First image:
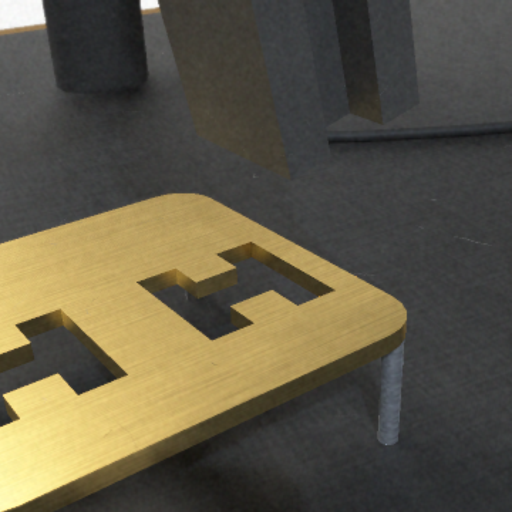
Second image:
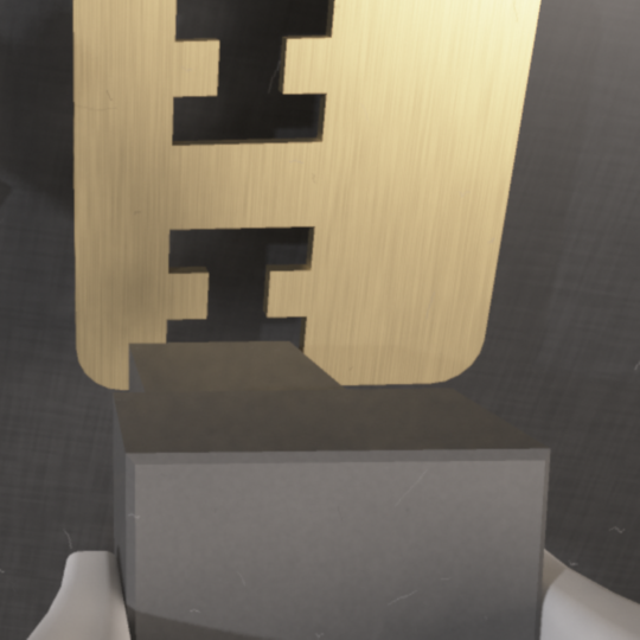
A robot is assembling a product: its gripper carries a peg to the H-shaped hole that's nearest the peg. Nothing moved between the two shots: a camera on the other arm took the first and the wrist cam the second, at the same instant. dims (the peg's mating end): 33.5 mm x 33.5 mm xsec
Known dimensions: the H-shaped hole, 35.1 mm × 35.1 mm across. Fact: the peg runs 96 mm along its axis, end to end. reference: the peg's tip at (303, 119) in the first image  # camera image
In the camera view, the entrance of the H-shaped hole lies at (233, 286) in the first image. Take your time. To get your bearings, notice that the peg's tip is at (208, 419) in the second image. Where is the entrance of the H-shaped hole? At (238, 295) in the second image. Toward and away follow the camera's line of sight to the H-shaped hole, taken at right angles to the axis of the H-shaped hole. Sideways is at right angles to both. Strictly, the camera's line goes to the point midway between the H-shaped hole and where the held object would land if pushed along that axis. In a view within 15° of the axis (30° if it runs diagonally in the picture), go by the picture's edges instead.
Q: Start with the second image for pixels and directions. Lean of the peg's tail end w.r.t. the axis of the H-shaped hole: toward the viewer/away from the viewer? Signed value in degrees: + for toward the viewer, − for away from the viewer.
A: 13
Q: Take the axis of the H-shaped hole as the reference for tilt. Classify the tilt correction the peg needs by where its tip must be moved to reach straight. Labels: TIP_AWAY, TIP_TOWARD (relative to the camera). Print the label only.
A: TIP_TOWARD
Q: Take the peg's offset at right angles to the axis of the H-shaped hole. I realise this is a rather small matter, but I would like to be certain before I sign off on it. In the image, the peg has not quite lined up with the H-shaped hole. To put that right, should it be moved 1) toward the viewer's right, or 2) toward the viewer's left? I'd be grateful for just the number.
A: 1
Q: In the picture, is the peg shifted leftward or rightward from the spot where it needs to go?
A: It's shifted leftward.
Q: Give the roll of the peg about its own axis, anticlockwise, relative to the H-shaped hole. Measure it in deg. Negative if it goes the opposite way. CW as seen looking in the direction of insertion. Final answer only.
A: 0
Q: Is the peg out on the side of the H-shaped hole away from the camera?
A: Yes
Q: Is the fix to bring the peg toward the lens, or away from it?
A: Toward the lens, 5 mm.
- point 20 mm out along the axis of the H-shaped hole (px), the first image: (228, 209)
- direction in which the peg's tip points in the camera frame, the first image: [0.23, 0.73, 0.64]
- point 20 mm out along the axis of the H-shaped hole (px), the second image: (255, 327)
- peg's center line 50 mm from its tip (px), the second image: (254, 505)
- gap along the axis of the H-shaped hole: 4.1 cm
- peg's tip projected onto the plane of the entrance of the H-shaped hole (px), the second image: (180, 338)
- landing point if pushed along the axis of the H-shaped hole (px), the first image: (306, 292)
